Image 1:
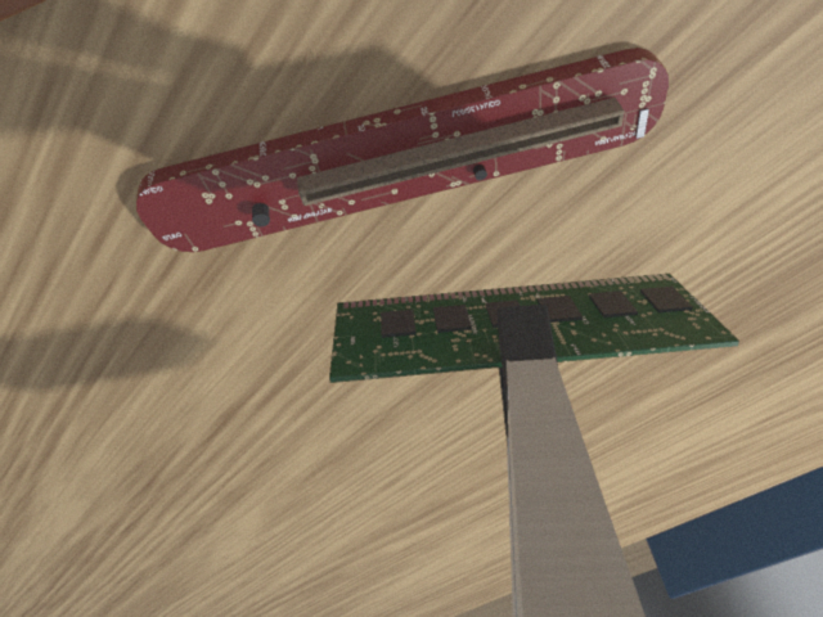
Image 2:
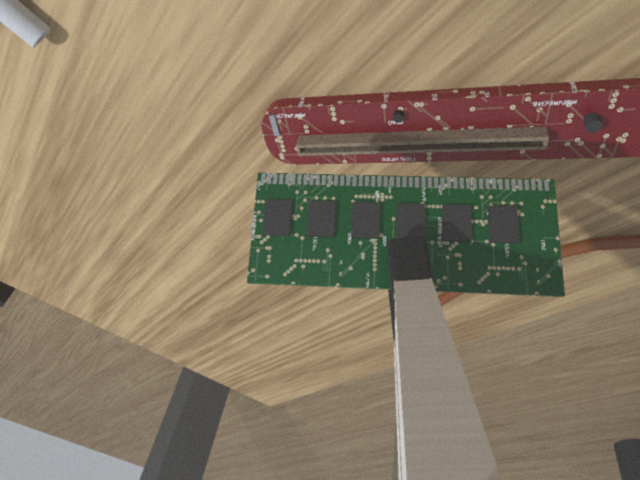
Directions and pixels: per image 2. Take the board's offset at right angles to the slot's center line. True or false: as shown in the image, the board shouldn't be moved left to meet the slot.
True
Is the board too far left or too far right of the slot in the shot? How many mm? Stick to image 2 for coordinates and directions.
Left, 3.6 mm
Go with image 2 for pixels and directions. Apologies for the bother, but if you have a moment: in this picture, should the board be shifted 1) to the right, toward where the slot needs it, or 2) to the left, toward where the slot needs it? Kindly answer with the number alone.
1
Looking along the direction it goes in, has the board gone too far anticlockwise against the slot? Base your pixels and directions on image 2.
No
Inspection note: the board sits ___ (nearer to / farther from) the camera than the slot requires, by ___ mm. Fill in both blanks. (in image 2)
Nearer to, 17.1 mm
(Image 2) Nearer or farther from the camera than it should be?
nearer
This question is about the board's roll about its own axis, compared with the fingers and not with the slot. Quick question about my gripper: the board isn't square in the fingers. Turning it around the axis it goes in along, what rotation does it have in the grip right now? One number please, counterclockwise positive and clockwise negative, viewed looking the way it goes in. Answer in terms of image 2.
-4°
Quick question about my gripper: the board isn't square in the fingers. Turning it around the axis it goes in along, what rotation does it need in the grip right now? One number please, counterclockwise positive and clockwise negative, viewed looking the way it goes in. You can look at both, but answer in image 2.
4°
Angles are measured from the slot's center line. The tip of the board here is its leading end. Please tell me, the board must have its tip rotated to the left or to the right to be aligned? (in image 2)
To the right.
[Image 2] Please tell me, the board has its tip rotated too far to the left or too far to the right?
Too far to the left.
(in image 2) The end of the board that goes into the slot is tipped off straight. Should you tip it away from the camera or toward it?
away
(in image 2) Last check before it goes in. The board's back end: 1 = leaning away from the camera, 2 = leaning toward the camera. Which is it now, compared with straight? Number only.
1
